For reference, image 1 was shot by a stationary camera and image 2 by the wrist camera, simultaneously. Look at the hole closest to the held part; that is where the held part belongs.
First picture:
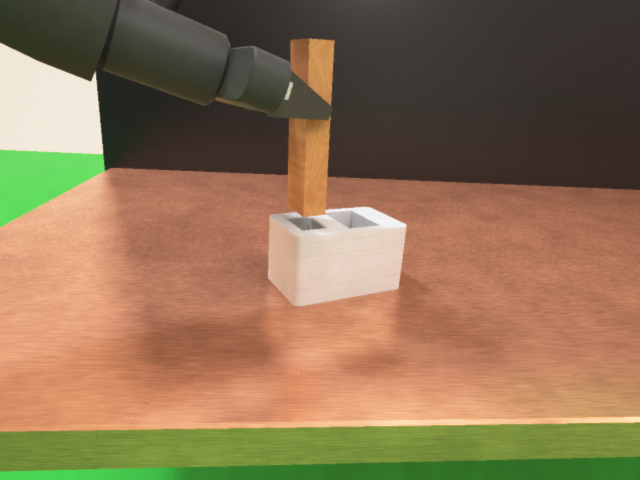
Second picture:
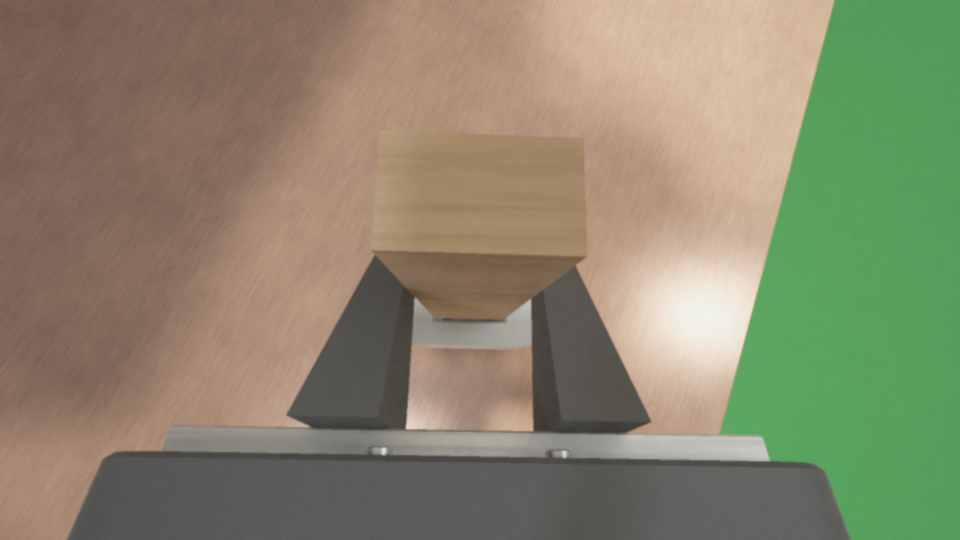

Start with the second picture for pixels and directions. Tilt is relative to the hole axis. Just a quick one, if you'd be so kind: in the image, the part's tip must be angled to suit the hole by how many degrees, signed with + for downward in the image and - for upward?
+2°
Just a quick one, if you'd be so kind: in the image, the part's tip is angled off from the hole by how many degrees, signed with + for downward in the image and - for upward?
-2°
